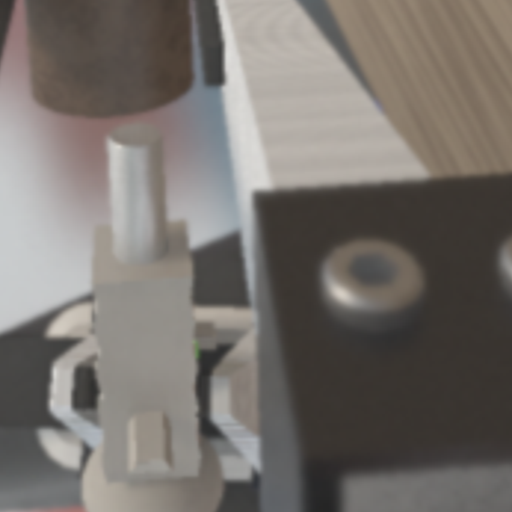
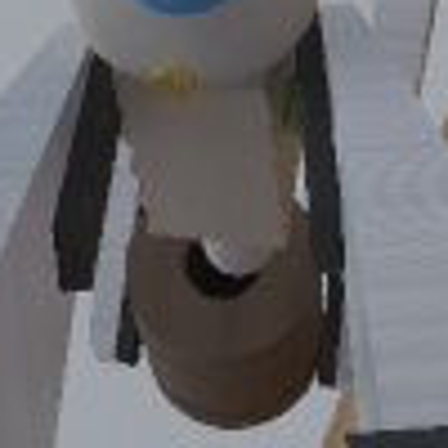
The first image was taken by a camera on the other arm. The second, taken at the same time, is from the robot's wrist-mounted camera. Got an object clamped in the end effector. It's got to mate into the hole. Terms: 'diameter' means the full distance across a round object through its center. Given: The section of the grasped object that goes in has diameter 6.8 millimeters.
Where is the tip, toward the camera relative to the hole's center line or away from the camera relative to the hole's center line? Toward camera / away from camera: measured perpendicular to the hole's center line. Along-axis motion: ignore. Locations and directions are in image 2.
toward
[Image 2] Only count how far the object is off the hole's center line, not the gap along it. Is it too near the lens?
Yes
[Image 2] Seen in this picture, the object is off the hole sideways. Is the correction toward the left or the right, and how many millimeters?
Toward the left, 2 mm
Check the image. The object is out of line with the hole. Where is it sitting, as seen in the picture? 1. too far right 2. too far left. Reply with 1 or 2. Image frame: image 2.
1
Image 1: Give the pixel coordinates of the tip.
[135, 134]
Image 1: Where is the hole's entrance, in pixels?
[113, 82]
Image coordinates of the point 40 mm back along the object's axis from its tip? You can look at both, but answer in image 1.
[150, 427]
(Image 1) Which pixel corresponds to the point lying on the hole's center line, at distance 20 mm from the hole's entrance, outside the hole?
[122, 236]
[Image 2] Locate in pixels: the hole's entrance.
[223, 261]
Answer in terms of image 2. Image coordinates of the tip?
[240, 242]
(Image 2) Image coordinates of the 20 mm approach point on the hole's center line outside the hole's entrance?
[208, 172]
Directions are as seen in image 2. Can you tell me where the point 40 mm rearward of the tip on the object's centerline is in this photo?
[205, 27]
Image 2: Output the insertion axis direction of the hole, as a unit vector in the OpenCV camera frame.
[0.02, 0.60, 0.80]
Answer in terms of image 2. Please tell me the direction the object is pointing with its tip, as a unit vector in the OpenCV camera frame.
[0.03, 0.60, 0.80]
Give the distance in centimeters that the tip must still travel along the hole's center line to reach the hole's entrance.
0.7 cm
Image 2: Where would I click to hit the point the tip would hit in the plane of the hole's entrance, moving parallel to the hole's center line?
[244, 272]
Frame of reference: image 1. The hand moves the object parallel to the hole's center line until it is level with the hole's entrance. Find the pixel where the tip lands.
[132, 78]
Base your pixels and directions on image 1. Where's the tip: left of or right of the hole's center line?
right
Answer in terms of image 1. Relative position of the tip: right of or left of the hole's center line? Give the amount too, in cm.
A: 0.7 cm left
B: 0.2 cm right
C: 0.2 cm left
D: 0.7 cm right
B
